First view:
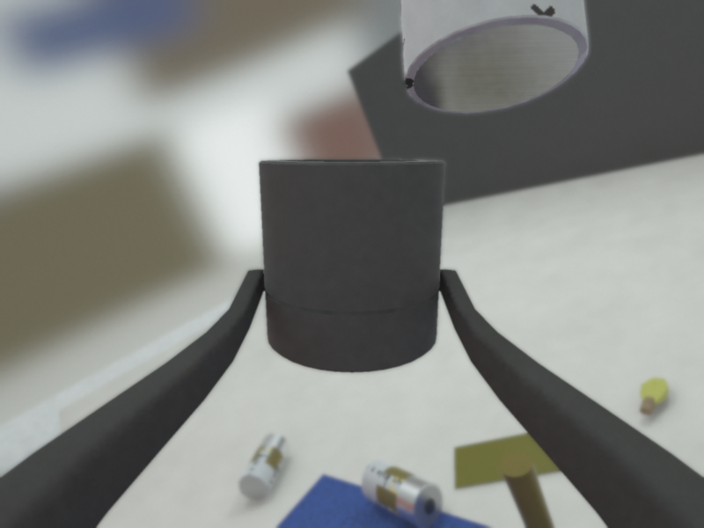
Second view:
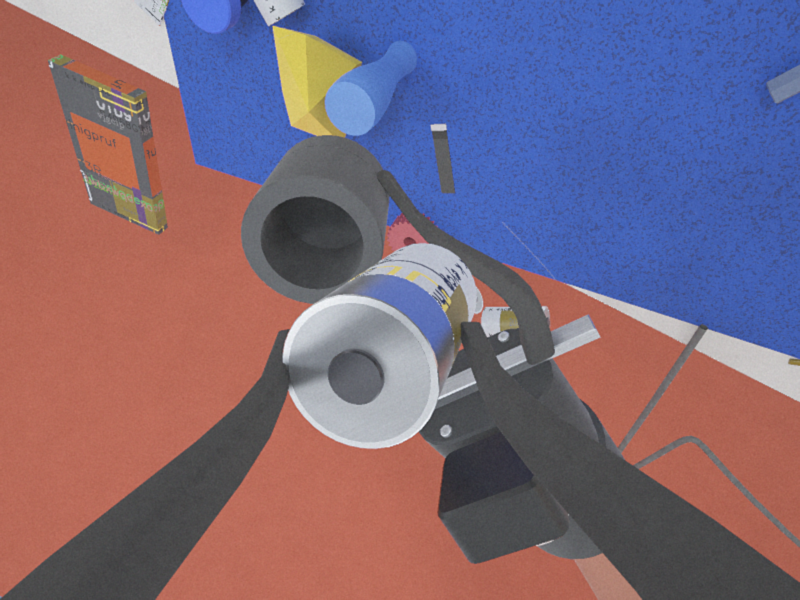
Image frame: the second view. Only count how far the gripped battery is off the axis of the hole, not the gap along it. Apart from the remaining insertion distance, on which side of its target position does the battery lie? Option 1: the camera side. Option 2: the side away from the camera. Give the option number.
2
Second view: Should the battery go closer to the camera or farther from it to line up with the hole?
Closer
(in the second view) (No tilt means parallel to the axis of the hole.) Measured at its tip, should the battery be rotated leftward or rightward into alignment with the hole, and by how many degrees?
Leftward, 16°
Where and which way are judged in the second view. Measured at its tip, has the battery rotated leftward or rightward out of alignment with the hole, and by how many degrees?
Rightward, 16°
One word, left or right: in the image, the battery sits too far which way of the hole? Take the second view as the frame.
right
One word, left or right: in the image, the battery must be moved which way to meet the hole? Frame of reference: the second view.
left
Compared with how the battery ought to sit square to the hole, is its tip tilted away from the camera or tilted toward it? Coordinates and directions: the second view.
Away from the camera
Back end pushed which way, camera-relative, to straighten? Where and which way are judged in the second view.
Away from the camera.
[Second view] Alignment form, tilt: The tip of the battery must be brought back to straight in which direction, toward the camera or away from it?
The tip must be brought back 14° toward the camera.
